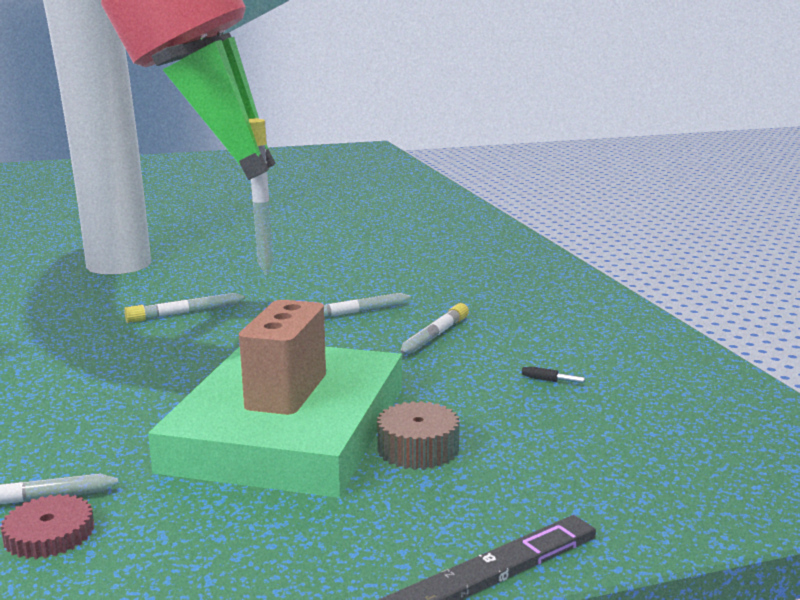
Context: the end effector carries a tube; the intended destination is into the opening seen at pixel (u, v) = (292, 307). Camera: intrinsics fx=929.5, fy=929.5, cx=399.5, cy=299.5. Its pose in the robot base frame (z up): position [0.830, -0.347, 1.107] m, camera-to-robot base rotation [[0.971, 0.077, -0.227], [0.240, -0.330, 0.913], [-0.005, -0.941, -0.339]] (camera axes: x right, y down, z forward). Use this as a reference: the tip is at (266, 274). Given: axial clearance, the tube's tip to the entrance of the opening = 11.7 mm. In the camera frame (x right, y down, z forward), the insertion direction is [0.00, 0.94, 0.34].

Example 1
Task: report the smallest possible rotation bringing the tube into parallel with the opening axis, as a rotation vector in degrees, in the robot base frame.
[-2, 1, 0]

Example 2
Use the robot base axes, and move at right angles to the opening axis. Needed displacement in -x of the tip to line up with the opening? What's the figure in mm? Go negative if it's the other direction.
-24.0

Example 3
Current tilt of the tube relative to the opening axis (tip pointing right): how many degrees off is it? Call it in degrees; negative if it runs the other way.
+1

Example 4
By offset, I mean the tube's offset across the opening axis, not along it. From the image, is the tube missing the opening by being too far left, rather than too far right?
Yes

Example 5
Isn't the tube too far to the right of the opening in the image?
No

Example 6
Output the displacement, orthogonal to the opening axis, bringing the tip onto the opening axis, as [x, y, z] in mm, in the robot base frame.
[24.0, -22.1, 0.0]

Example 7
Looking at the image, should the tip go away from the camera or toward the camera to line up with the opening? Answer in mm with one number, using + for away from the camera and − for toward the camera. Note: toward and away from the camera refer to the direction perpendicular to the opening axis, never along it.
-29.5

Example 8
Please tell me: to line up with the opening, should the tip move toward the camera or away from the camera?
Toward

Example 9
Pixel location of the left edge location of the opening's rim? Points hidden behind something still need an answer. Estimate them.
(283, 307)

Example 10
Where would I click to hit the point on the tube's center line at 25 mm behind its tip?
(263, 235)

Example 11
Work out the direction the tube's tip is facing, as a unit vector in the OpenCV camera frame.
[0.02, 0.93, 0.36]

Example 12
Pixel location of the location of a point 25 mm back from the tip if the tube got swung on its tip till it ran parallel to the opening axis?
(264, 234)

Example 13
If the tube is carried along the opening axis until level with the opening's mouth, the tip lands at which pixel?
(267, 292)
